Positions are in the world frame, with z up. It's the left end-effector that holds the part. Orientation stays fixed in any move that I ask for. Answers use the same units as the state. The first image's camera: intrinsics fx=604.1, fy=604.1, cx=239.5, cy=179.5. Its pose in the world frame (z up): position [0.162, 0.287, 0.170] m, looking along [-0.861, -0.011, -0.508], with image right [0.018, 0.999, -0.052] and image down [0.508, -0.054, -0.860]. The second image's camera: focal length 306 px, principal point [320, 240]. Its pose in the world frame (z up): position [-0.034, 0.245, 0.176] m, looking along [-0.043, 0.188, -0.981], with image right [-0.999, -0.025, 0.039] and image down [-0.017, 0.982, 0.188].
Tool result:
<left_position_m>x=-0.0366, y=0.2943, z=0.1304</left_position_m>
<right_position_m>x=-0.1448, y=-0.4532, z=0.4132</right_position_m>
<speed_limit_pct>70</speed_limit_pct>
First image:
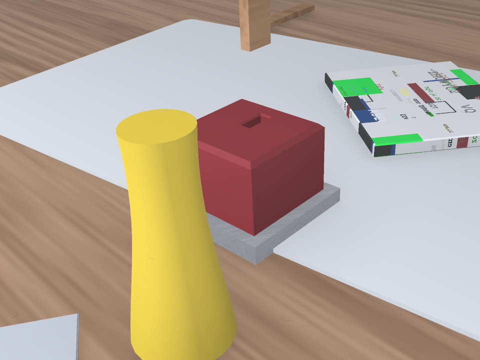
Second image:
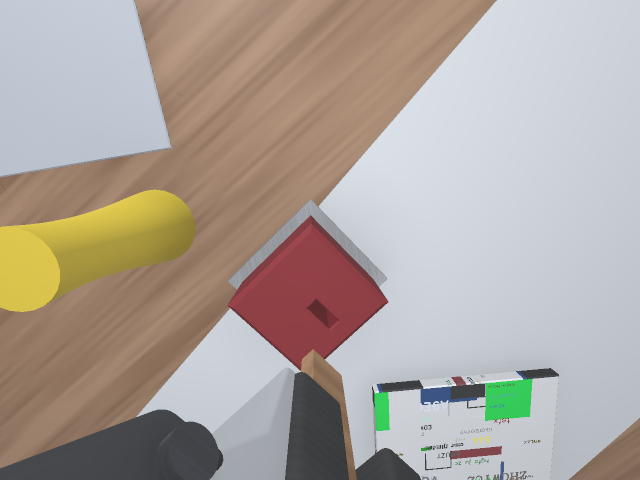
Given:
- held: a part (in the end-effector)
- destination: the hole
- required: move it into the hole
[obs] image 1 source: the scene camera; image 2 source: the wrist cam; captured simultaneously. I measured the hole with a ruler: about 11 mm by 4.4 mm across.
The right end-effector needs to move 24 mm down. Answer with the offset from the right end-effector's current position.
x=0.0000, y=0.0000, z=-0.0240

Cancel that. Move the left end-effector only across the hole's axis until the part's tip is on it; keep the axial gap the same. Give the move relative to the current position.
x=-0.0016, y=-0.0014, z=0.0000
